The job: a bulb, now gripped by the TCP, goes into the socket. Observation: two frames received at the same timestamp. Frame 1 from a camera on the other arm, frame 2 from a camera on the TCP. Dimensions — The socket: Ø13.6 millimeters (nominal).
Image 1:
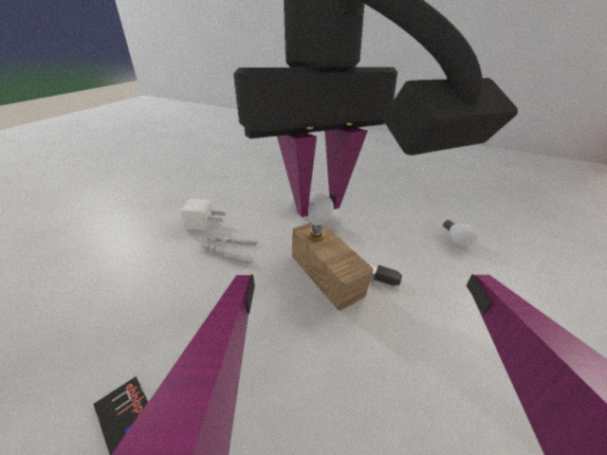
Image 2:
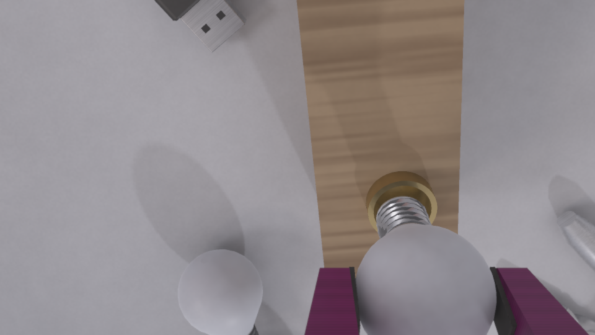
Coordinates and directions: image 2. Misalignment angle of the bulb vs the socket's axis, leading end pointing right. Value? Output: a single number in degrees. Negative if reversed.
-0.3

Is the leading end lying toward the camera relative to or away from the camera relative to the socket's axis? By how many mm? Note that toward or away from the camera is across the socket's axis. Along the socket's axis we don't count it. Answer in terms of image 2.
0 mm

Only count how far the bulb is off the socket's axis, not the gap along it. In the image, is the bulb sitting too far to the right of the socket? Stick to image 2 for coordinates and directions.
No

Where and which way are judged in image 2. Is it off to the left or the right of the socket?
left

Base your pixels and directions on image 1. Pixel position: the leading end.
[316, 231]

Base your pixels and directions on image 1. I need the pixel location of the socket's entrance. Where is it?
[316, 233]

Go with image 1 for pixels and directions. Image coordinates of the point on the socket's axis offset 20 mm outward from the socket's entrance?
[317, 216]

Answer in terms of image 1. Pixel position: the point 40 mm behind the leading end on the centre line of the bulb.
[320, 195]

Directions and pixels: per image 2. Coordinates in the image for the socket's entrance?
[402, 210]

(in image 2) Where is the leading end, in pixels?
[400, 216]

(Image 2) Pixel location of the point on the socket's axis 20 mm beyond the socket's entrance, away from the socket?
[417, 263]

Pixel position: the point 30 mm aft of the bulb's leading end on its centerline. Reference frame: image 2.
[426, 303]

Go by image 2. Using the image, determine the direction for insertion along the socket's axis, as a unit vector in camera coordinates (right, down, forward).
[0.00, -0.47, 0.88]

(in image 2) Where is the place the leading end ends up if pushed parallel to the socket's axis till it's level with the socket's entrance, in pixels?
[399, 212]

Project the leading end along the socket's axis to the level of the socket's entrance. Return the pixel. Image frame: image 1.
[316, 232]
